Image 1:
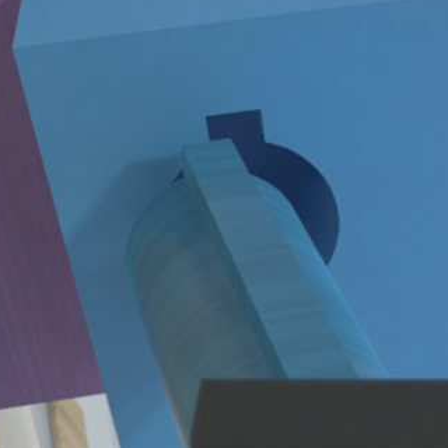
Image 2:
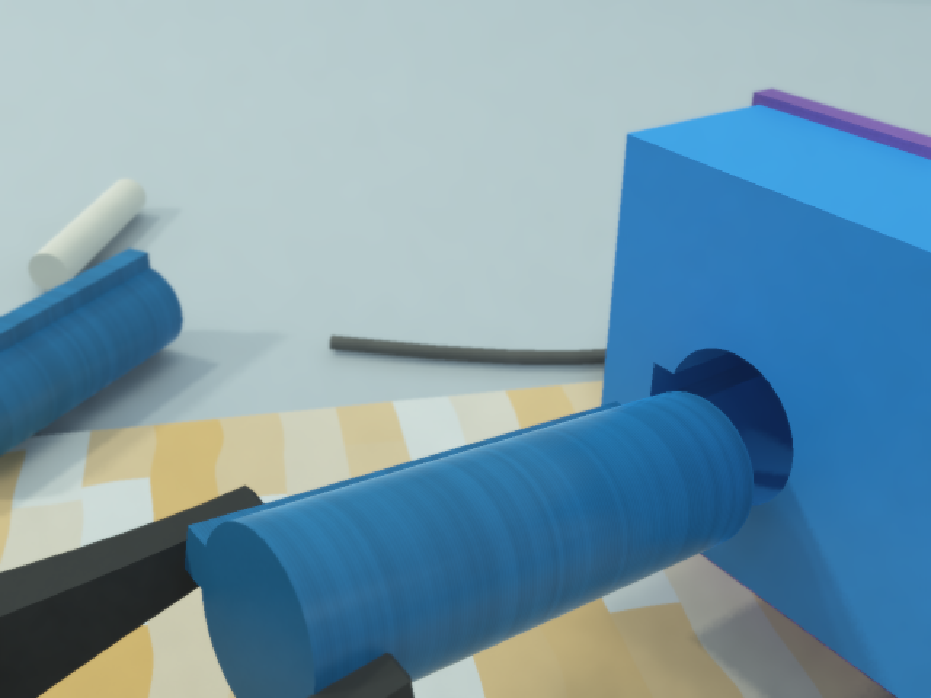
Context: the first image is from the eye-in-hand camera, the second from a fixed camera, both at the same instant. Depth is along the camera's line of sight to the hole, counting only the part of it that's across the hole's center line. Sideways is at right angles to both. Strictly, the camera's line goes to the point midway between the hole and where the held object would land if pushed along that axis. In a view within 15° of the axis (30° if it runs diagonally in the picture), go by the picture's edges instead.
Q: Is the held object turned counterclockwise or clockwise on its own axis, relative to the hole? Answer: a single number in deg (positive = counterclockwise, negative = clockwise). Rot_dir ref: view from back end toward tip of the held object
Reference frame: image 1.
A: -3.7
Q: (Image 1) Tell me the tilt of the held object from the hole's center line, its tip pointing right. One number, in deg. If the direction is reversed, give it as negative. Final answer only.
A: -8.0
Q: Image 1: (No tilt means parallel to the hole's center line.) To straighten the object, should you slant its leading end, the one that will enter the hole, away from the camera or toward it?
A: away
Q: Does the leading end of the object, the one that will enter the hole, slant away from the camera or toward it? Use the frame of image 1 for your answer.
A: toward
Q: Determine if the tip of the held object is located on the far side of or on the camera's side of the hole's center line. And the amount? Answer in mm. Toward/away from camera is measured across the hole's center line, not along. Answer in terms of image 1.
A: 0.8 mm to the camera's side
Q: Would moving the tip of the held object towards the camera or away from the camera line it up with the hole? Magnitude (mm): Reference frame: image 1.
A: 0.8 mm away
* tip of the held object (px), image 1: x=216, y=255
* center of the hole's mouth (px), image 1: x=250, y=229
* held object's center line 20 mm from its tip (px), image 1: x=243, y=317
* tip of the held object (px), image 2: x=686, y=469
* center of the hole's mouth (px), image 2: x=727, y=427
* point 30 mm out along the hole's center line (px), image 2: x=615, y=475
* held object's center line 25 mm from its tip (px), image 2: x=601, y=500
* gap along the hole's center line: 9.5 mm
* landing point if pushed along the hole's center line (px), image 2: x=720, y=454
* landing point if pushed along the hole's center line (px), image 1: x=212, y=231
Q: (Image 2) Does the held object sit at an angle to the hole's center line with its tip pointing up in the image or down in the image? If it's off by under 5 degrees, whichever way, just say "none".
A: none
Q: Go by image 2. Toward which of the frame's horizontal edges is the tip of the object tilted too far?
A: Toward the bottom edge
